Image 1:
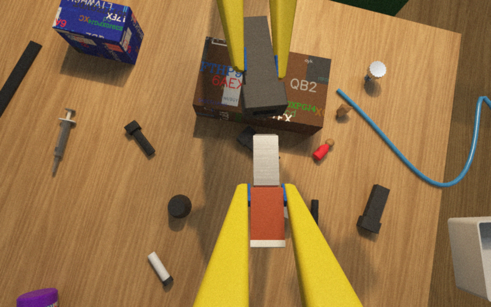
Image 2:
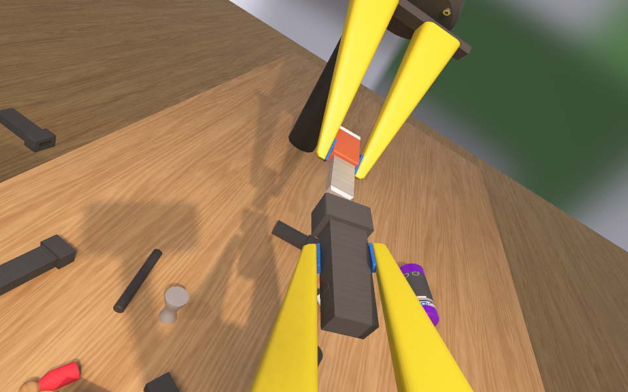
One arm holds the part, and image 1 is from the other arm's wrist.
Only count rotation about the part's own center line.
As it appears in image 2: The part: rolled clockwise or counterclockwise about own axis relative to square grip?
Clockwise

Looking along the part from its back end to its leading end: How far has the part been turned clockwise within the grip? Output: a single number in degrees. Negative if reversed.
+27
